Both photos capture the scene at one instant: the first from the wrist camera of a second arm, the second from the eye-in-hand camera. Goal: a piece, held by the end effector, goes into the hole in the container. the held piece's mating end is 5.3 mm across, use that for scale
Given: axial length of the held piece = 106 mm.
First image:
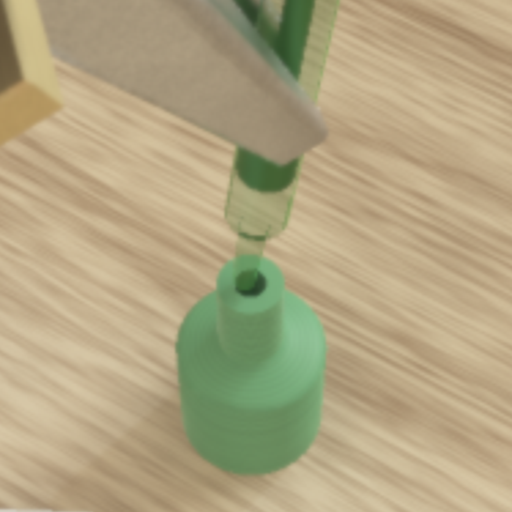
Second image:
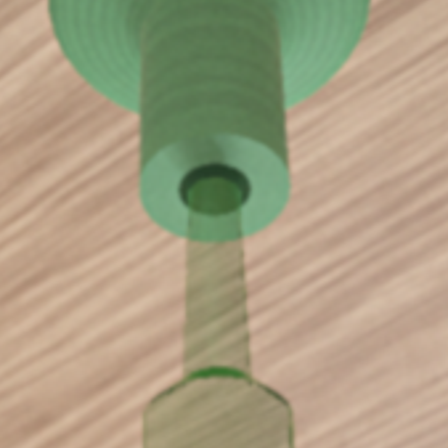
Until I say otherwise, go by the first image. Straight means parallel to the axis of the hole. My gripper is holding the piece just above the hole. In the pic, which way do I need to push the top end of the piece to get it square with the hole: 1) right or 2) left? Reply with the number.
2
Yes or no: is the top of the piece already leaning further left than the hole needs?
no
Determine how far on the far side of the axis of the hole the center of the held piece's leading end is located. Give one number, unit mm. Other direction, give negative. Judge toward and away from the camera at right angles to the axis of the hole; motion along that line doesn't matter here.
-0.5
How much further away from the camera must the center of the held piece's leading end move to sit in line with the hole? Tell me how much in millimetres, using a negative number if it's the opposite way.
0.5
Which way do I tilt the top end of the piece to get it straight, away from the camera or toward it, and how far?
Toward the camera, 2 degrees
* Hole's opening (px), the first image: x=250, y=283
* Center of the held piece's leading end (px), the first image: x=243, y=280
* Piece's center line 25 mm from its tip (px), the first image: x=259, y=202
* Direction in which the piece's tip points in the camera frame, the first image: [-0.11, 0.53, 0.84]
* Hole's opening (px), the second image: x=214, y=189
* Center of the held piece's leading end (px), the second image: x=213, y=193
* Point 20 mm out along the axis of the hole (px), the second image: x=220, y=374
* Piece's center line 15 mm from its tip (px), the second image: x=216, y=345
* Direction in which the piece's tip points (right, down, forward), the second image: [0.00, -0.83, 0.56]
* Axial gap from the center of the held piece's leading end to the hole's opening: 1.8 mm
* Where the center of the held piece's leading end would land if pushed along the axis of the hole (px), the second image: x=213, y=178
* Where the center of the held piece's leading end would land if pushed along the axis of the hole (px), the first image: x=243, y=285
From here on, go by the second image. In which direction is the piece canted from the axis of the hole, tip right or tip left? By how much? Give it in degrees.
0°
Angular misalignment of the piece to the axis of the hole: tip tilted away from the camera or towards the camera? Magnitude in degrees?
7° towards
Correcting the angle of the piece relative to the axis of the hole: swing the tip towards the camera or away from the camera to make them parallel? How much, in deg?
7° away
